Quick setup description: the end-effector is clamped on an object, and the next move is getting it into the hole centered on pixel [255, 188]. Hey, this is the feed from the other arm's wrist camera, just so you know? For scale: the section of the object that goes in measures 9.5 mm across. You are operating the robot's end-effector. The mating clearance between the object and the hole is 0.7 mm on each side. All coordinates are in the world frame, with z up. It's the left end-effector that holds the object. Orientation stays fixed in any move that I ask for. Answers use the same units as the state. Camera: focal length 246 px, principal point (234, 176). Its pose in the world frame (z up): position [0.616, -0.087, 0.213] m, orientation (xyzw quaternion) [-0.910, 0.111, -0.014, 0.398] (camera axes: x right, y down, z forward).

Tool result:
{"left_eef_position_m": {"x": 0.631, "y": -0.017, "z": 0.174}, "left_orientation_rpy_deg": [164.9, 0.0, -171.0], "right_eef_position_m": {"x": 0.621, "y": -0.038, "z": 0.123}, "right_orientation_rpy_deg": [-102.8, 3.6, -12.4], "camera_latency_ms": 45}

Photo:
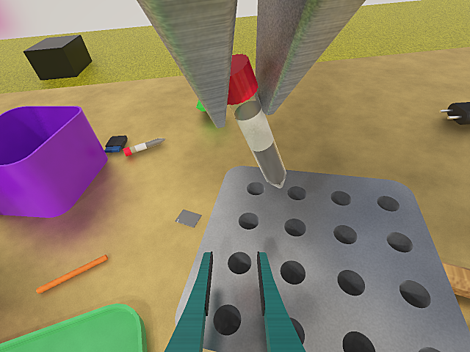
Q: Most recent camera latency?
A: 45 ms
